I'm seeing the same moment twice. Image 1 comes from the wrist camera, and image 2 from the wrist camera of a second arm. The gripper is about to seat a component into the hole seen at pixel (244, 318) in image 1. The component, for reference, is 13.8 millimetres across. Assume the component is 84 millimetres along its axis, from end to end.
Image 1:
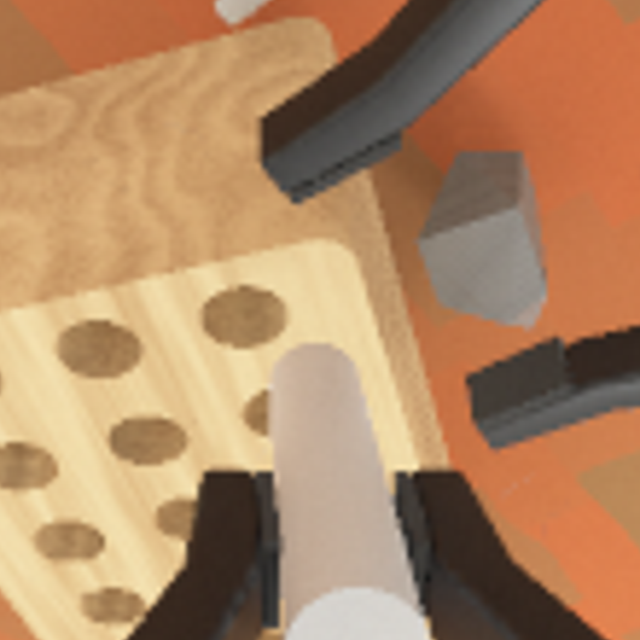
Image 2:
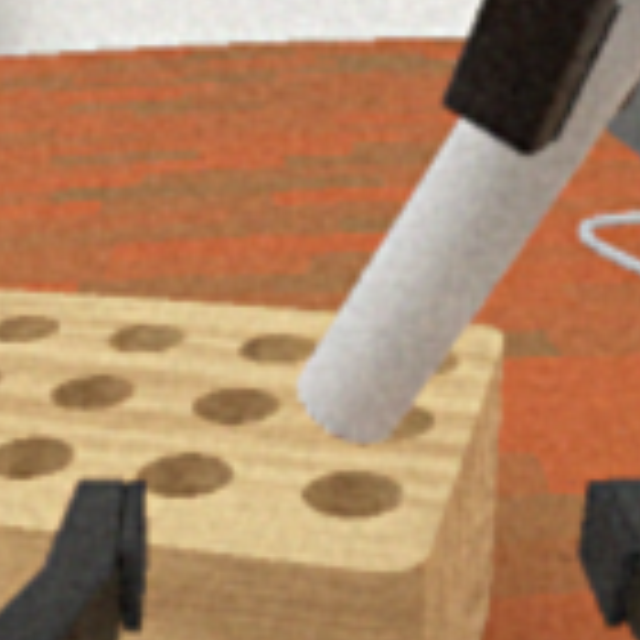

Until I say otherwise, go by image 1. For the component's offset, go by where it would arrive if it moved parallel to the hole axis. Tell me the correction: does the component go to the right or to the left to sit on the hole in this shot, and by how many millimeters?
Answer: To the left, 10.3 millimeters
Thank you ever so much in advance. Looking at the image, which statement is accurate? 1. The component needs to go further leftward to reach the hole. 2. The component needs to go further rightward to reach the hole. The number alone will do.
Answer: 1
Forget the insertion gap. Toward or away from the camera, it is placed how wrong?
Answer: Too much toward the camera
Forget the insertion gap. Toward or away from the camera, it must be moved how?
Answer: Away from the camera
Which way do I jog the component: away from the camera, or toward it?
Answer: away
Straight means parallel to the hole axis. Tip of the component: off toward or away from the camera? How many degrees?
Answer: Away, 31.1°
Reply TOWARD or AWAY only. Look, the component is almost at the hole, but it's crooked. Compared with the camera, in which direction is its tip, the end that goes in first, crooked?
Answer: AWAY
